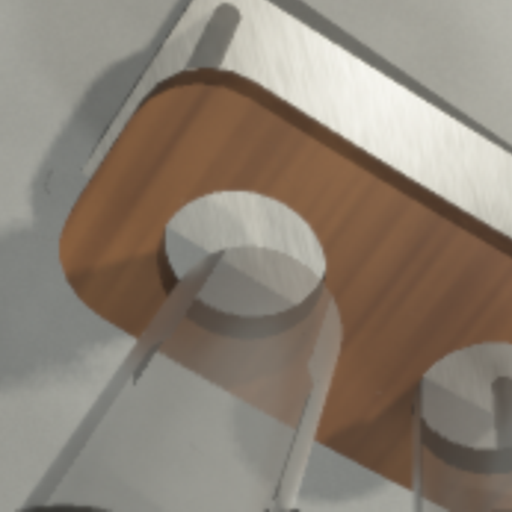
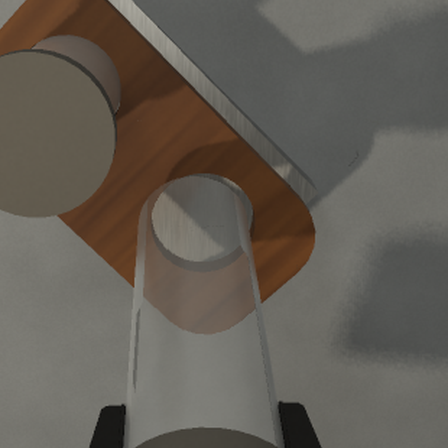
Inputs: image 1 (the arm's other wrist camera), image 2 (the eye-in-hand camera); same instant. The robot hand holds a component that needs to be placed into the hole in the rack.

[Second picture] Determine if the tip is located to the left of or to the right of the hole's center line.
Left

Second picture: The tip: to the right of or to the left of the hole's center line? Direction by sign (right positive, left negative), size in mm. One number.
-2.4

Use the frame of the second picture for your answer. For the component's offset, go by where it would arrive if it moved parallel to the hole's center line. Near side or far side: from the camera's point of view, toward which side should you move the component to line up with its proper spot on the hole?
Far side

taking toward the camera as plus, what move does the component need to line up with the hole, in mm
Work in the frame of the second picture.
-4.2 mm

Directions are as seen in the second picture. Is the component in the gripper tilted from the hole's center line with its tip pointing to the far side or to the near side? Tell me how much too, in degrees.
10.0 degrees to the near side

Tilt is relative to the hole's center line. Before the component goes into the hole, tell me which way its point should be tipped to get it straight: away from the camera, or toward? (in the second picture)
Away
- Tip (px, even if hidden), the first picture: [255, 326]
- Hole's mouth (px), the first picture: [240, 267]
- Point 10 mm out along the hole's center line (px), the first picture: [232, 297]
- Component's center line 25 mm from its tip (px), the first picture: [224, 389]
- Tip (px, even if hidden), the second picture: [192, 224]
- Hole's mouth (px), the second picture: [202, 223]
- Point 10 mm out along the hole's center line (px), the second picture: [203, 236]
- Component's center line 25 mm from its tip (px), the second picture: [195, 279]
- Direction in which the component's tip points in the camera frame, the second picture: [0.06, -0.52, 0.85]
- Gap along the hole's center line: 12.5 mm
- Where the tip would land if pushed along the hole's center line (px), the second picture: [192, 208]
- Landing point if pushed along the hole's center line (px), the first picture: [264, 286]

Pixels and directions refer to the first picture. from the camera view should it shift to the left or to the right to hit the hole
to the left

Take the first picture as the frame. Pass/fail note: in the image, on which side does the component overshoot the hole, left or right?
Right
